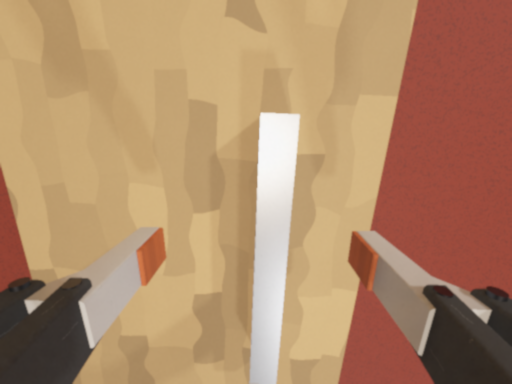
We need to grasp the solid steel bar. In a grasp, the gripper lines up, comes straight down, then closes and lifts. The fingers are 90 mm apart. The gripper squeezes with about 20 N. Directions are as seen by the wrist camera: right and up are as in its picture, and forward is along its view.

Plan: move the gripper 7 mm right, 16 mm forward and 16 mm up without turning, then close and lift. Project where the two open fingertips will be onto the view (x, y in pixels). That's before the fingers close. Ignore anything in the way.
[188, 208] and [349, 210]

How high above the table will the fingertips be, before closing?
13 mm

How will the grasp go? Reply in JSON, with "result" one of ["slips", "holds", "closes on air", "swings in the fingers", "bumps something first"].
{"result": "holds"}

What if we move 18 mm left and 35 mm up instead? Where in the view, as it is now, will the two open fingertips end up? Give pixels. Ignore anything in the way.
[129, 170] and [313, 173]

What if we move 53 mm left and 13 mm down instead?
[57, 268] and [241, 272]

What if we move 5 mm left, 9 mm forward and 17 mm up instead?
[162, 207] and [332, 210]

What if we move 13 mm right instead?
[191, 242] and [375, 246]

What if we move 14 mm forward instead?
[175, 236] and [338, 239]

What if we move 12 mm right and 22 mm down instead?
[190, 287] and [374, 290]

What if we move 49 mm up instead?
[165, 142] and [349, 144]
